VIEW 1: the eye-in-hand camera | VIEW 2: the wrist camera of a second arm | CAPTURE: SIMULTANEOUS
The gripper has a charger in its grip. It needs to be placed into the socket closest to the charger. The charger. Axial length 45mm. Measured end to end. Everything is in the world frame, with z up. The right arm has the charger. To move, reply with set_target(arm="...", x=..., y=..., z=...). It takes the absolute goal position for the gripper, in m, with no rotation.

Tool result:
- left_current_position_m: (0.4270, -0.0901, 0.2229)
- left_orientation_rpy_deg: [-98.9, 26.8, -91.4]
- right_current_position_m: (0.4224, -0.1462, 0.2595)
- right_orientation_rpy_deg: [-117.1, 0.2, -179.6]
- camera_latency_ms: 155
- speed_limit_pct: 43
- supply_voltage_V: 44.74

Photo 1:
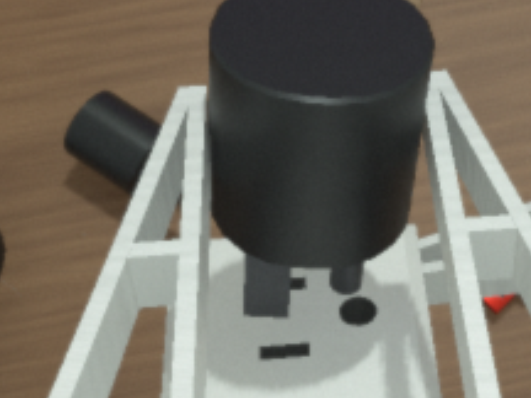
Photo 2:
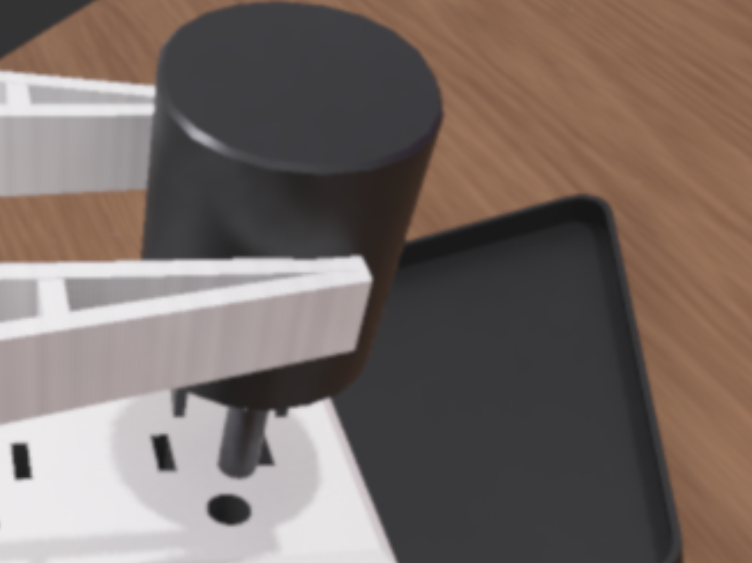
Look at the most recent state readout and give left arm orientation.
[-98.9, 26.8, -91.4]
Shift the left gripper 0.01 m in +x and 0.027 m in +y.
set_target(arm="left", x=0.4370, y=-0.0631, z=0.2229)
